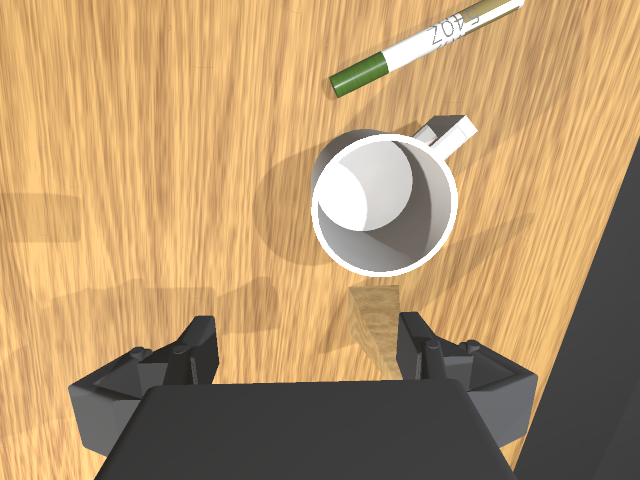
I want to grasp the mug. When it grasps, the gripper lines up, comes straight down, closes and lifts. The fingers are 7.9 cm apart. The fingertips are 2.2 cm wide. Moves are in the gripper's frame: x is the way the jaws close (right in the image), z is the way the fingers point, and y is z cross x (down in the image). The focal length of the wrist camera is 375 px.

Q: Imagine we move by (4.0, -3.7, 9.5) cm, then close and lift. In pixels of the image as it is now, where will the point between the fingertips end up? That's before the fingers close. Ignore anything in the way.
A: (368, 206)

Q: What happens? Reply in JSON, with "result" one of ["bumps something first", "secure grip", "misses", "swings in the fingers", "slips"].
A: {"result": "bumps something first"}
